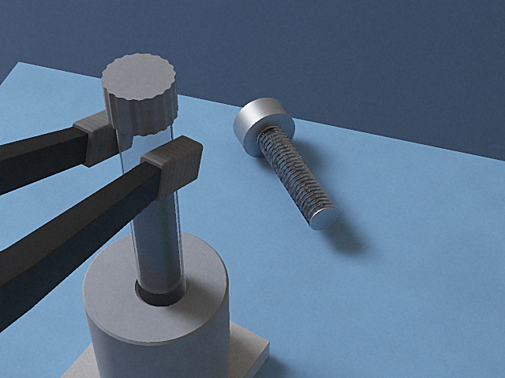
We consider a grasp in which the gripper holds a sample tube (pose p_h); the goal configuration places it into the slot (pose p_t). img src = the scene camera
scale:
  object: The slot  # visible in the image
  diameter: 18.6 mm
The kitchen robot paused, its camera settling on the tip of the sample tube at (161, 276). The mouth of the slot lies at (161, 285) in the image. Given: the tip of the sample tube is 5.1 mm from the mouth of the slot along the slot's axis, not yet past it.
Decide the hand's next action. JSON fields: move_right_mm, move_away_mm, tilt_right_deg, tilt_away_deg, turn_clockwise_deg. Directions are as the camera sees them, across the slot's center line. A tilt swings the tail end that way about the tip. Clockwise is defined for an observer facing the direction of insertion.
{"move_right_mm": 0.0, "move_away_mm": -0.3, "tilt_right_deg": 0, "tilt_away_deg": 0, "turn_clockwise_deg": 0}
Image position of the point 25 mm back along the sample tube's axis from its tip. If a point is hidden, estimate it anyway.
(156, 233)
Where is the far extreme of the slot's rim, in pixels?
(159, 266)
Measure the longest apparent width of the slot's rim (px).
49
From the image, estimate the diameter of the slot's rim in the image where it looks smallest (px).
38
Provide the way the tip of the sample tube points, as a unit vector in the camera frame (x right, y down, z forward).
[-0.01, 0.69, 0.72]
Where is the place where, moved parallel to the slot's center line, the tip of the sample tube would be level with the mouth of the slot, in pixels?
(161, 284)
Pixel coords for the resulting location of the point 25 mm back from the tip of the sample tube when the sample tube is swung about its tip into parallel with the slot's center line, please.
(156, 233)
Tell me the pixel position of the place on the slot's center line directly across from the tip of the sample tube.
(161, 277)
